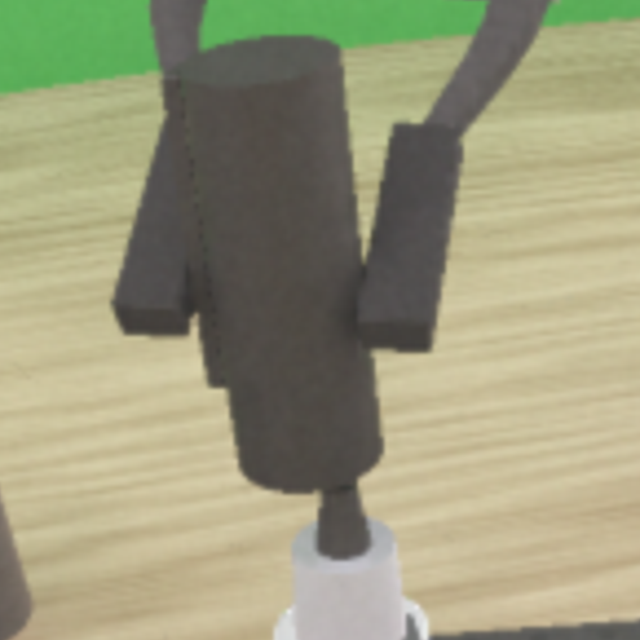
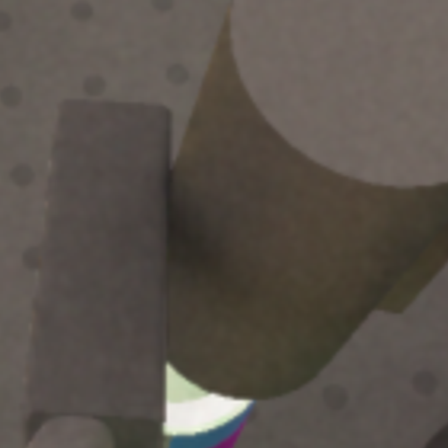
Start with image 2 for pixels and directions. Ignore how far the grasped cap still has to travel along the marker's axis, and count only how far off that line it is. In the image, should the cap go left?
Yes
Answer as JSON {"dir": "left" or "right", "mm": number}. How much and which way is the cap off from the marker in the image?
{"dir": "right", "mm": 5.3}
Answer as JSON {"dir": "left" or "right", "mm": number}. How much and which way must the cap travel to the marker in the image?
{"dir": "left", "mm": 5.3}
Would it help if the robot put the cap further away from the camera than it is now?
Yes
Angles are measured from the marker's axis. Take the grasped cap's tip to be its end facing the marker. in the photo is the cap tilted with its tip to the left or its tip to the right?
left
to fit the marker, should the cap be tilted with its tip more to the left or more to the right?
right
